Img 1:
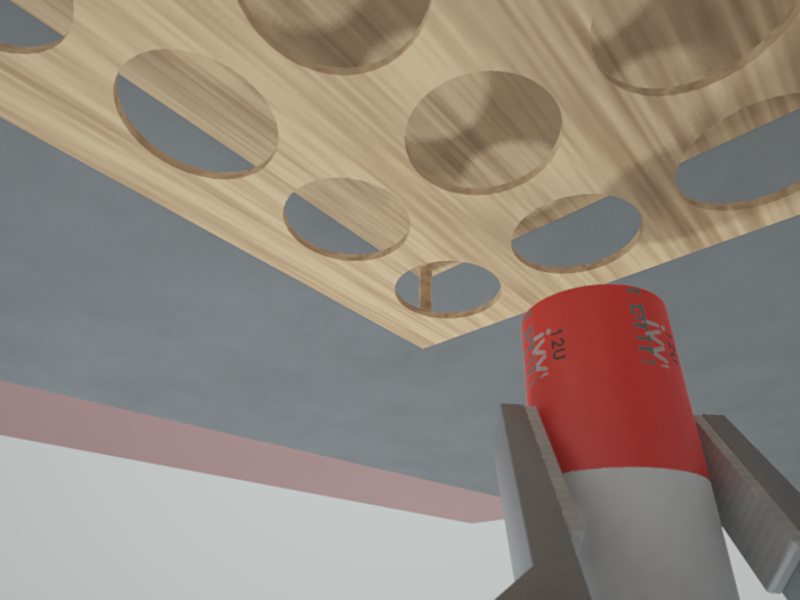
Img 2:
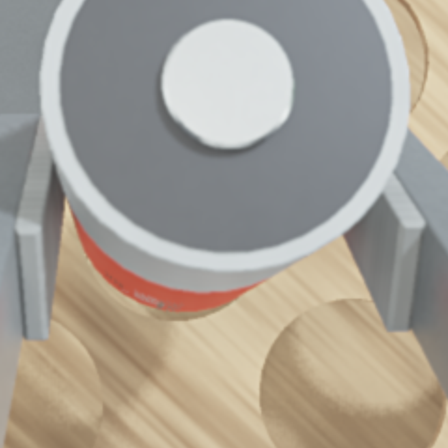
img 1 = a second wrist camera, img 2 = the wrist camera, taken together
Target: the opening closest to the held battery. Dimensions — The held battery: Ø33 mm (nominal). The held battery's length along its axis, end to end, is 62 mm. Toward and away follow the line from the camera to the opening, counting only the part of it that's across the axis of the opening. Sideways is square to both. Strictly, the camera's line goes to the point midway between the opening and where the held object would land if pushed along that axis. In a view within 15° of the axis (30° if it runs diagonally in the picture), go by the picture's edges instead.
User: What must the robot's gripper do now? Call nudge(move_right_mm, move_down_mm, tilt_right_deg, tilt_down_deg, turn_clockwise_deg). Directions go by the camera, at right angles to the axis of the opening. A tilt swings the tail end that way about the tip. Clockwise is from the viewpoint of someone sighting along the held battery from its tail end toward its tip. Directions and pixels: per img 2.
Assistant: nudge(0.3, -0.2, -1, 0, 0)

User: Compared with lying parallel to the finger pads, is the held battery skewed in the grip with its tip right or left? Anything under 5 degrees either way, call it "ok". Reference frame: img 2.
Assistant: ok

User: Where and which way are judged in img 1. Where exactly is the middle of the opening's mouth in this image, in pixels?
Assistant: [575, 237]

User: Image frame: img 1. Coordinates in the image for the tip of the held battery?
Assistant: [590, 320]

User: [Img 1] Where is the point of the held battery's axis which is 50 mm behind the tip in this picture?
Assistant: [627, 549]

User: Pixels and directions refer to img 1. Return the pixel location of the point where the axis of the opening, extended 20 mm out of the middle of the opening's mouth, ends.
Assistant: [586, 301]

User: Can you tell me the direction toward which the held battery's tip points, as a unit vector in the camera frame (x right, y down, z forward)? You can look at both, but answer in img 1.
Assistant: [0.05, -0.85, 0.52]

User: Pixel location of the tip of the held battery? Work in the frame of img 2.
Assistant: [182, 203]

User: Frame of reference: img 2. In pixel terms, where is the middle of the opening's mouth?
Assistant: [175, 226]

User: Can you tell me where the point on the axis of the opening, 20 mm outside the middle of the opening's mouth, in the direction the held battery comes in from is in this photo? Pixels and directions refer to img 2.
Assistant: [182, 208]

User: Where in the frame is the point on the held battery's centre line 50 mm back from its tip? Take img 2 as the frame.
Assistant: [215, 118]

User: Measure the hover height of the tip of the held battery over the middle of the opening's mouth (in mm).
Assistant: 25.4 mm

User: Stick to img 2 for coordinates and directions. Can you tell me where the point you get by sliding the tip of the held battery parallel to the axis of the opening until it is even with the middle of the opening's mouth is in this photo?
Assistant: [174, 227]

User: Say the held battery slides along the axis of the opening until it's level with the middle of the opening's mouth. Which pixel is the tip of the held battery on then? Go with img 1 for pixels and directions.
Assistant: [576, 237]
